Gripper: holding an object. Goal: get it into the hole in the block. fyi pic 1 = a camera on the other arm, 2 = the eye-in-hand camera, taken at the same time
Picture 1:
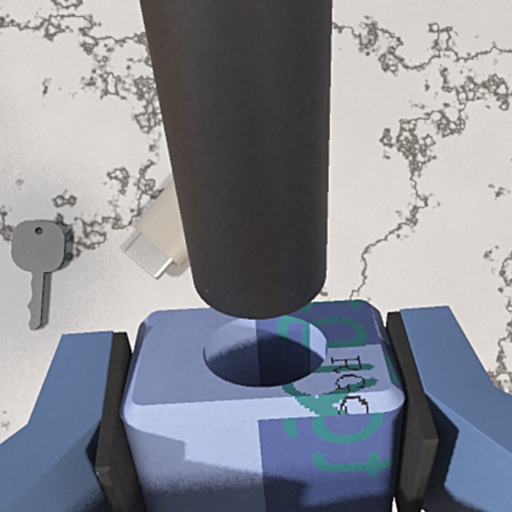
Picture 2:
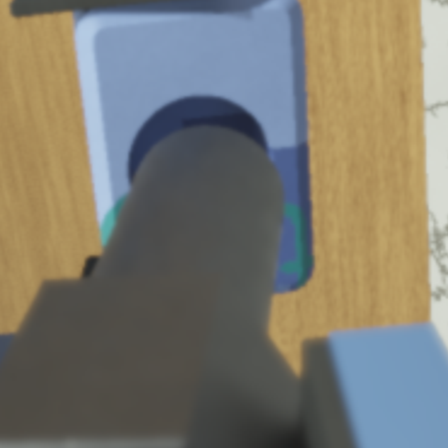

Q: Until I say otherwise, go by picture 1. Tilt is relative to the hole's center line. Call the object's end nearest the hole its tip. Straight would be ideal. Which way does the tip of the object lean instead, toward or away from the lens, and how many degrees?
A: Away from the lens, 11°
